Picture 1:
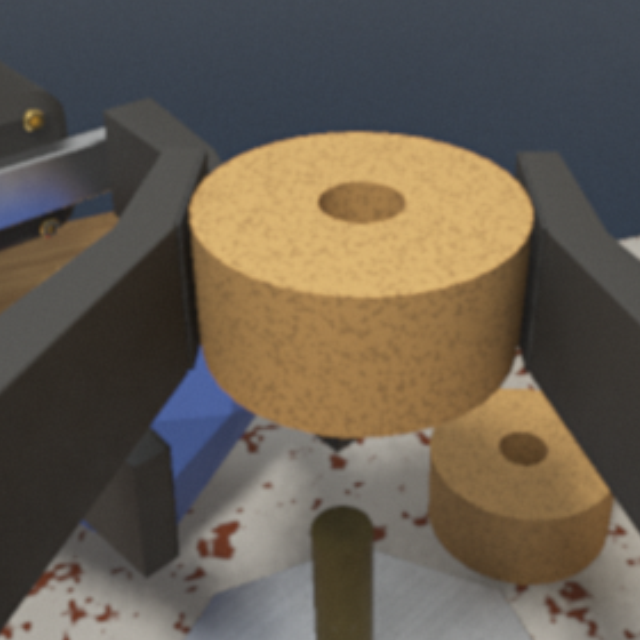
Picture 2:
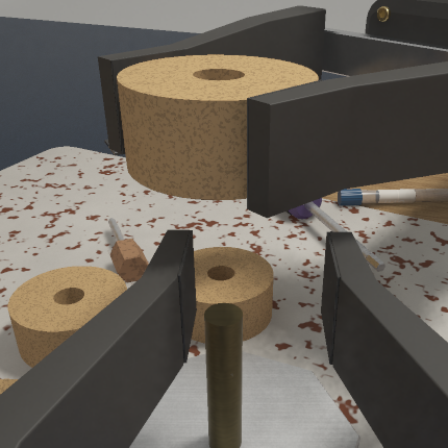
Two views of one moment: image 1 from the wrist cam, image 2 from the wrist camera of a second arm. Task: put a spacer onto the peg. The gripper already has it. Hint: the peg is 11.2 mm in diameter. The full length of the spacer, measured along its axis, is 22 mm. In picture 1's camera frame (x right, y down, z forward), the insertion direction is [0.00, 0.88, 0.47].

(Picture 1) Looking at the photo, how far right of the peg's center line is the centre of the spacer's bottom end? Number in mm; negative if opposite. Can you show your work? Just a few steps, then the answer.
Leading end at [360, 330], peg at [342, 529]
Gap along the axis ≈ 44.8 mm
Pushed straight on, it lands at [362, 543]
Its miss has a component of 20.3 px right
Scale that way ≈ 5.75 px/mm
Offset = 20.3 / 5.75 = 3.5 mm
=> 3.5

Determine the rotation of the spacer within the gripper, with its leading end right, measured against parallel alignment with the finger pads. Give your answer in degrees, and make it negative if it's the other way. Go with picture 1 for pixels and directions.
0

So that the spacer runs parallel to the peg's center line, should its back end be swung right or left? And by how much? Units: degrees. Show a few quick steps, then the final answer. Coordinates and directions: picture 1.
Leading end at [360, 330]
20 mm back along its center line: [361, 214]
If it were straight, that would be at [359, 213]
The difference has a component of 2.5 px right
At about 7.16 px/mm, that's 2.5 / 7.16 = 0.3 mm
Its back end leans asin(0.3 / 20) = 1° that way, so its leading end points left
=> left, 1°

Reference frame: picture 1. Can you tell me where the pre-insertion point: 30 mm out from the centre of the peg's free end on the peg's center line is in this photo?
[338, 395]

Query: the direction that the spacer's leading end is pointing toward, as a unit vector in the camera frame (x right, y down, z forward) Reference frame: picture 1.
[-0.02, 0.88, 0.48]

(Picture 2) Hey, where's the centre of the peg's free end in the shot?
[223, 314]

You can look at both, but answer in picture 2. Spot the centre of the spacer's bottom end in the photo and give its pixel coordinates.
[220, 162]

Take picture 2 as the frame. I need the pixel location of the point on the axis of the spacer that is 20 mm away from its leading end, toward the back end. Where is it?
[219, 82]

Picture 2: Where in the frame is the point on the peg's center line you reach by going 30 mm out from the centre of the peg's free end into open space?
[222, 222]

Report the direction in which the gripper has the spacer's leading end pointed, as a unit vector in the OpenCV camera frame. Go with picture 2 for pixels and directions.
[-0.02, 0.86, 0.51]

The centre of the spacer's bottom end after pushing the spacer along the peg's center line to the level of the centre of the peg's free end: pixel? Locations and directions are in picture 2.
[222, 304]

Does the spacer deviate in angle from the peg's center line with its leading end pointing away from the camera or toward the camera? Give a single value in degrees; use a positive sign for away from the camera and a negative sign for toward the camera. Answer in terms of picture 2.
-1
